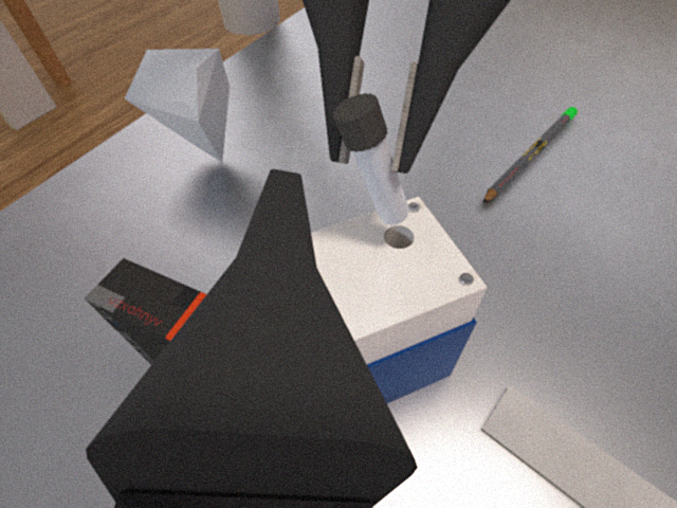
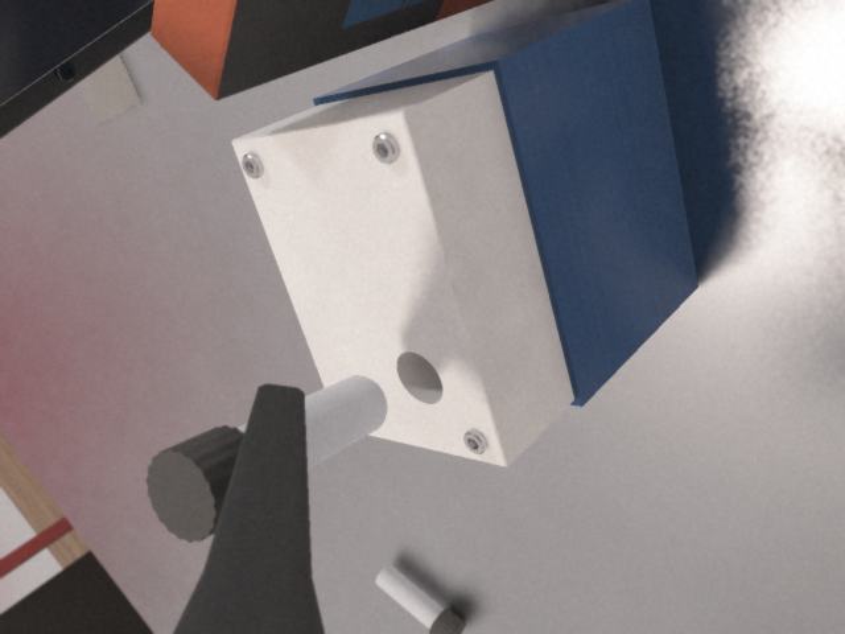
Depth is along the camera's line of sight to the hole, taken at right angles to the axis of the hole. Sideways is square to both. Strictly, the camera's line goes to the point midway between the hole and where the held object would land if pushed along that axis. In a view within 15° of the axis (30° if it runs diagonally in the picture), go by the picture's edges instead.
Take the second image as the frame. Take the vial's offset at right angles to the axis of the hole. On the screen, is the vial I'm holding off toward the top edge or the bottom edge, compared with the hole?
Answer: top

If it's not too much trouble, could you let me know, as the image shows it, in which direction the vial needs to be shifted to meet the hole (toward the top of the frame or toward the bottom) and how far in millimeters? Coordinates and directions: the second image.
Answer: Toward the bottom of the frame, 2.7 mm

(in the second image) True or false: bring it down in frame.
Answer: True

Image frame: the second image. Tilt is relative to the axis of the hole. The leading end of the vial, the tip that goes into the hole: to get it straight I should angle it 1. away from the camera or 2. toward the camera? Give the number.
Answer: 2

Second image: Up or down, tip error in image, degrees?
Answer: Down 7°

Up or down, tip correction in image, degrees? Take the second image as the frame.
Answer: Up 7°
